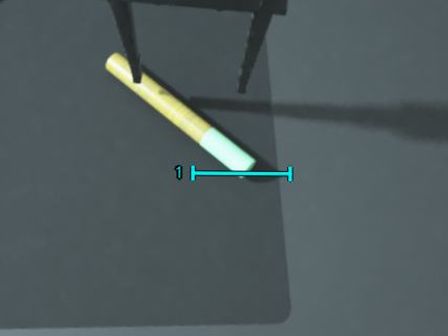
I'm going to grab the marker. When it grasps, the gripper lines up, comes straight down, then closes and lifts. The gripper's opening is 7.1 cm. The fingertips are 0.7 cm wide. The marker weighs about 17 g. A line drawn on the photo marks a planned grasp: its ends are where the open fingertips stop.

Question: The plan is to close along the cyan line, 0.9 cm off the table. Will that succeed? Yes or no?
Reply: No
